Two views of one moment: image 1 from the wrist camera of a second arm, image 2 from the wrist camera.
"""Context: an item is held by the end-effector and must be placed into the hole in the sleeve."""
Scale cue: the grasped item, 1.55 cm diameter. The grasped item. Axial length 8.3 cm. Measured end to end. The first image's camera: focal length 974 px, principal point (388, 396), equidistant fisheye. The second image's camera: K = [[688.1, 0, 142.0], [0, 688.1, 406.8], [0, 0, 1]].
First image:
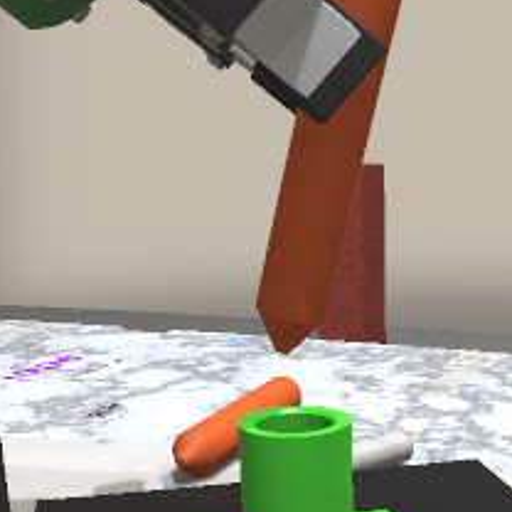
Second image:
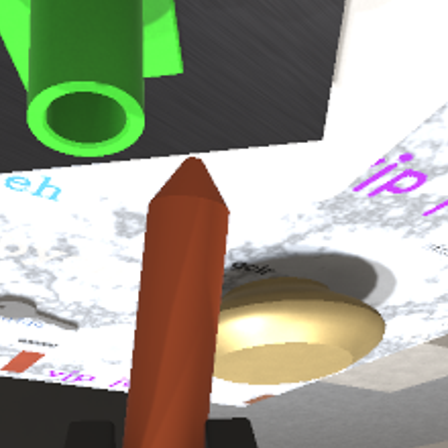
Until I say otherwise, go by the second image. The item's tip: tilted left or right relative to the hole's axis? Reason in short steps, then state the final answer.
Tip at (193, 160)
50 mm back along its center line: (166, 424)
If it were straight, that would be at (203, 418)
The difference has a component of 33.0 px left
At about 5.57 px/mm, that's 33.0 / 5.57 = 5.9 mm
Its back end leans asin(5.9 / 50) = 7° that way, so its tip points right
Answer: right
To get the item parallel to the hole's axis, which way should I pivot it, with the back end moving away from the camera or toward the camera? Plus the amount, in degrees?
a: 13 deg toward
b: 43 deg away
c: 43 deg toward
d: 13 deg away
a
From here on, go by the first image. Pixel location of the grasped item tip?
(282, 351)
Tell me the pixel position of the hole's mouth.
(294, 420)
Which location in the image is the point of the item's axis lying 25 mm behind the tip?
(306, 240)
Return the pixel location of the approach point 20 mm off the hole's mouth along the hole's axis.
(291, 321)
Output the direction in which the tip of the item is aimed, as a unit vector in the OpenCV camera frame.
[-0.23, 0.91, 0.33]
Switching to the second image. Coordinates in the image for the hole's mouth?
(86, 121)
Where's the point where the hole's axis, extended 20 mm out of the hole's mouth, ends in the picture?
(85, 215)
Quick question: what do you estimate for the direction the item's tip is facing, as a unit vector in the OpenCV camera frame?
[0.10, -0.99, 0.01]
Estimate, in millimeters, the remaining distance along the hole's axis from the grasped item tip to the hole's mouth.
9.8 mm
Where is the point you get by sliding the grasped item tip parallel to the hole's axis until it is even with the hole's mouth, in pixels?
(192, 115)
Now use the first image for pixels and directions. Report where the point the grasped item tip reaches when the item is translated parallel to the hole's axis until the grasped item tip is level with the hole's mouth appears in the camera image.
(283, 395)
